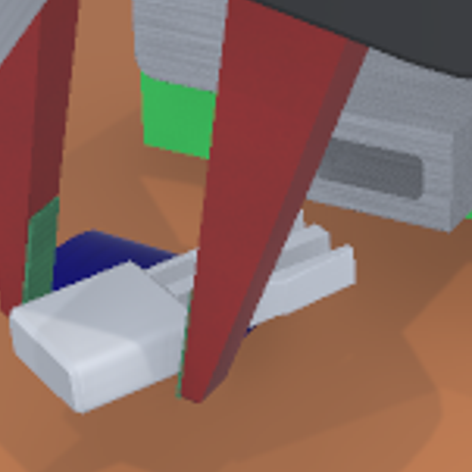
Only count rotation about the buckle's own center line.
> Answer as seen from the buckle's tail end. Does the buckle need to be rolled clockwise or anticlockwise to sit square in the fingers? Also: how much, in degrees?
Clockwise, 14.1 degrees
